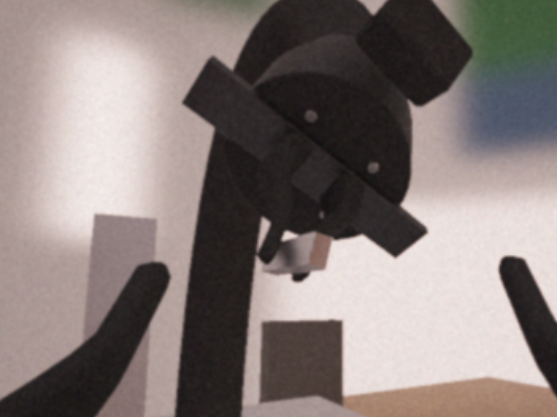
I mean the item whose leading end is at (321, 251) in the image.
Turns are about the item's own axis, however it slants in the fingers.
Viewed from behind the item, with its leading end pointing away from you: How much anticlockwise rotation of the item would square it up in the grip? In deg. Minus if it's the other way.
17
